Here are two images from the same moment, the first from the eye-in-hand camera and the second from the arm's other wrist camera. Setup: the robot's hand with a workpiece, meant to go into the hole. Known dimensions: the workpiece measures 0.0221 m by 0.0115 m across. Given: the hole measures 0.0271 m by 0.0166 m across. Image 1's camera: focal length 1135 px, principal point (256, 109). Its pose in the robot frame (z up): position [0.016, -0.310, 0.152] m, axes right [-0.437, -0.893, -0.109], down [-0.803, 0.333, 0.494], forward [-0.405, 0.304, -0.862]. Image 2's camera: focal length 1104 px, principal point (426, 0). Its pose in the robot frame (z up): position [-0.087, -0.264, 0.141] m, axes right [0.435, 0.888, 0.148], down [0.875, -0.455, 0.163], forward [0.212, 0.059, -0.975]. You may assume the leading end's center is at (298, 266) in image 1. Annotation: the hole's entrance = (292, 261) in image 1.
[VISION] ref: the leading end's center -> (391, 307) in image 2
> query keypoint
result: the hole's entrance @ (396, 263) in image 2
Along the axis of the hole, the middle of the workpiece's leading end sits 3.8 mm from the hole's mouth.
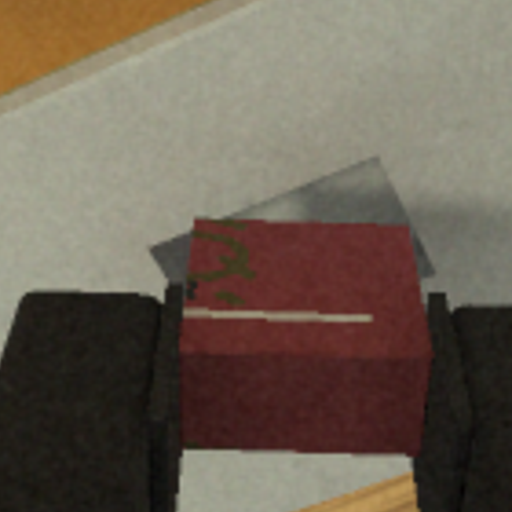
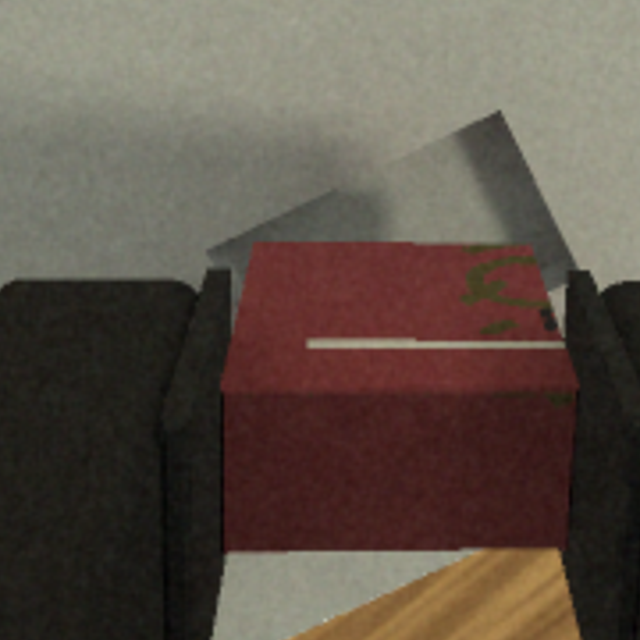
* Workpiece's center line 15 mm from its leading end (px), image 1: (301, 359)
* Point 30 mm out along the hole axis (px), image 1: (297, 463)
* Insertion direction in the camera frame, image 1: [0.01, -0.46, 0.89]
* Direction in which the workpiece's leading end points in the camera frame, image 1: [0.01, -0.46, 0.89]
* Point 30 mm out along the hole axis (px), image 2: (410, 494)
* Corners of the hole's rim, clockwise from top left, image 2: (205, 250), (500, 109), (582, 276), (297, 410)
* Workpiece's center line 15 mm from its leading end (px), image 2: (396, 413)
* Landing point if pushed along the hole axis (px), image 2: (390, 285)
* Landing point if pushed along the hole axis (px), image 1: (297, 246)

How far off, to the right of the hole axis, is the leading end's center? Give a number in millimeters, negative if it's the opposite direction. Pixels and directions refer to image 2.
-1

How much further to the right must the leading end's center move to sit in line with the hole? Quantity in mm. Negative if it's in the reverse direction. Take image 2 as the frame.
+1

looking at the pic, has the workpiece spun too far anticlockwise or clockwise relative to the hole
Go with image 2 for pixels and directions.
clockwise

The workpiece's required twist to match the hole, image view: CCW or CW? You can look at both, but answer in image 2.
CCW

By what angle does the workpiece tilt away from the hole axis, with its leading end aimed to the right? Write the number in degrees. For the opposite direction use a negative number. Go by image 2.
0

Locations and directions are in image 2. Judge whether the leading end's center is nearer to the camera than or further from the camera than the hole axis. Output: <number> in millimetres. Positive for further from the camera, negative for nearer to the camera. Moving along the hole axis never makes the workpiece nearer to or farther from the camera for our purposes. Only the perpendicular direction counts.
+2

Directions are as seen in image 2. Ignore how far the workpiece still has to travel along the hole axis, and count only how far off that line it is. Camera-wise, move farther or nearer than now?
Nearer
